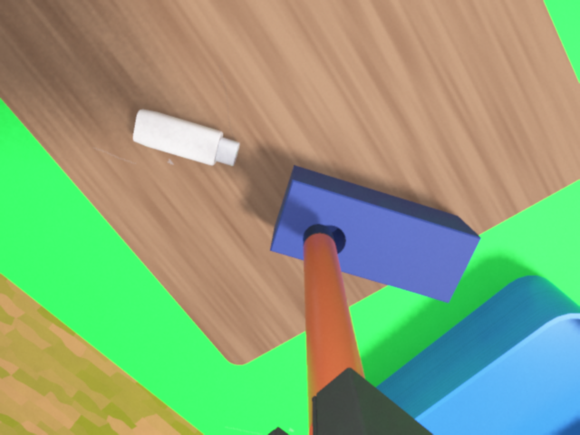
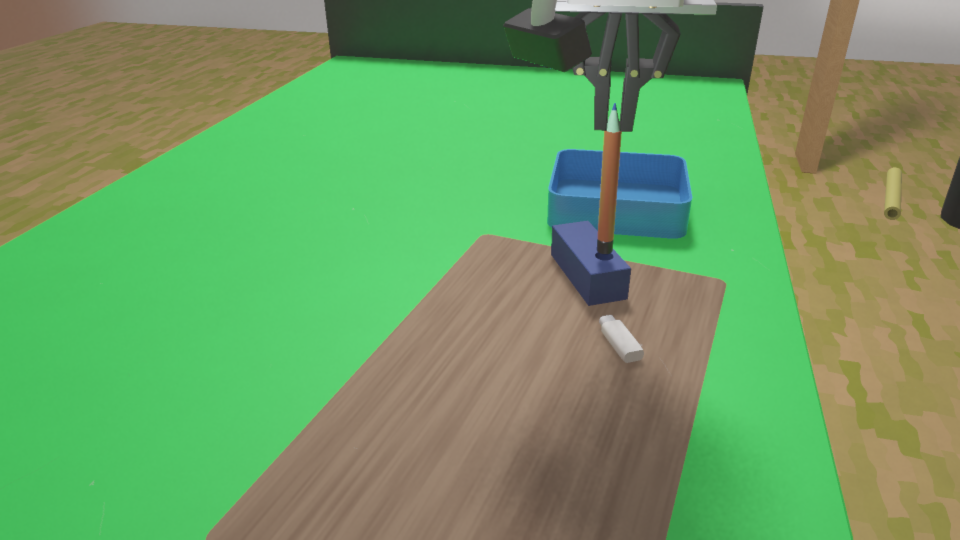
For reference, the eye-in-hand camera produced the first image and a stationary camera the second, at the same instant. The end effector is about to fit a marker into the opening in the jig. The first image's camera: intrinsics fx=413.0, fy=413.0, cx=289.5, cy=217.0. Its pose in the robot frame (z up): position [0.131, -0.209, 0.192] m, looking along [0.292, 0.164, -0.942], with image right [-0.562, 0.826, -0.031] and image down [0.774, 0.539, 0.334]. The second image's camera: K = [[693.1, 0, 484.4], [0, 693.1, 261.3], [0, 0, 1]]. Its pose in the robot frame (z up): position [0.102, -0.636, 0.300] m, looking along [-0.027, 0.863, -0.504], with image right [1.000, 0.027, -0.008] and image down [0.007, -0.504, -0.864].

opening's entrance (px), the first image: [328, 241]
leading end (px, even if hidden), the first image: [318, 237]
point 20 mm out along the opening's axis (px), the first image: [331, 261]
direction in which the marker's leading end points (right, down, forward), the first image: [0.02, -0.32, 0.95]
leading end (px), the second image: [604, 251]
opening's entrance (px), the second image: [604, 255]
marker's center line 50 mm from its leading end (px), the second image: [608, 192]
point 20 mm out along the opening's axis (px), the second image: [606, 233]
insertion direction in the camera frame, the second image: [0.01, 0.86, 0.50]
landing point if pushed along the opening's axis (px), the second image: [603, 260]
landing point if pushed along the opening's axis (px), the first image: [317, 230]

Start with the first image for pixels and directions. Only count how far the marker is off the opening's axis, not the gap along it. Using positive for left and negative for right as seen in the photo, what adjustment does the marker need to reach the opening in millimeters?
-4.3 mm

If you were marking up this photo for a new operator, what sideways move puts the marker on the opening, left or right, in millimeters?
Right, 4.3 mm

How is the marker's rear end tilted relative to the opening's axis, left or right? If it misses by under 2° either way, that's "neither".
neither

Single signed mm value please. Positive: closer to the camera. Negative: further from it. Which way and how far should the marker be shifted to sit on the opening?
-5.5

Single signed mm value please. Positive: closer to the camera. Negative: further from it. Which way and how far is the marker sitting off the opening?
5.5

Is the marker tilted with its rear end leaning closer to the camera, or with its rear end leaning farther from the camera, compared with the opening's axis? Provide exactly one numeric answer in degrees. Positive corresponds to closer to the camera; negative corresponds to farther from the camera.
+1
